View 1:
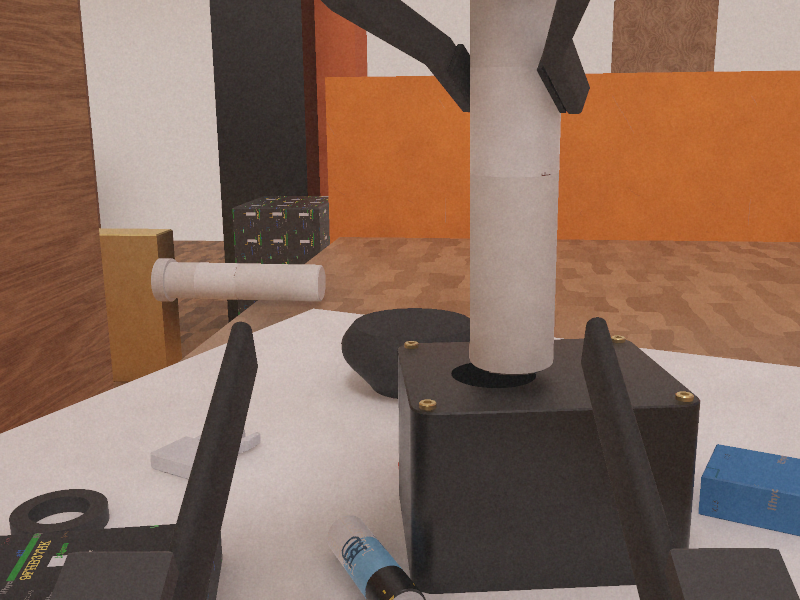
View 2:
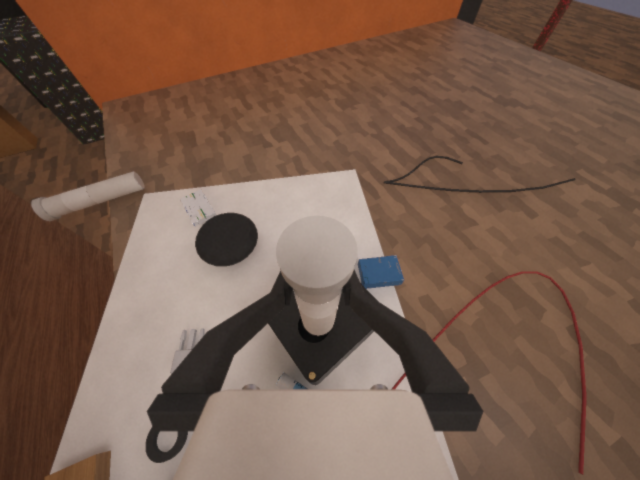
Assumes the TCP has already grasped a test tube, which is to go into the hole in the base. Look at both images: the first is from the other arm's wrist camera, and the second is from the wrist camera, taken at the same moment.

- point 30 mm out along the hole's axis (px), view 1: (494, 289)

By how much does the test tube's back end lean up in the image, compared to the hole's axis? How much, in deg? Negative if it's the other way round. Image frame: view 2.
-3

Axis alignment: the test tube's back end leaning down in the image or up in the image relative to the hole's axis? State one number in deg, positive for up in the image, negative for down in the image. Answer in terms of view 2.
-3
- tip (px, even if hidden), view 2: (318, 318)
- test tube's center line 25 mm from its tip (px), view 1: (512, 292)
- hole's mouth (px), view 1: (493, 374)

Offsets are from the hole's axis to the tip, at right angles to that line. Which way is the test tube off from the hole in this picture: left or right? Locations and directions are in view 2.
right

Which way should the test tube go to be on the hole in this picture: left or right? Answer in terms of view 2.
left
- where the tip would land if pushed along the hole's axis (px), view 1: (510, 372)
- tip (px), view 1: (511, 361)
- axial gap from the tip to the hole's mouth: 3.8 mm
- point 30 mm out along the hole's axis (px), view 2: (312, 316)
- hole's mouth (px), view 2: (314, 325)

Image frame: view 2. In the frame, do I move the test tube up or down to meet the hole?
down

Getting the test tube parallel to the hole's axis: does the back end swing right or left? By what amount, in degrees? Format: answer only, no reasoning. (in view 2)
1 degree left
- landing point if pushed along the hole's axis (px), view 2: (318, 319)
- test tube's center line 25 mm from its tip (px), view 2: (318, 311)
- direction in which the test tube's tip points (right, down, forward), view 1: [0.02, 0.96, 0.28]
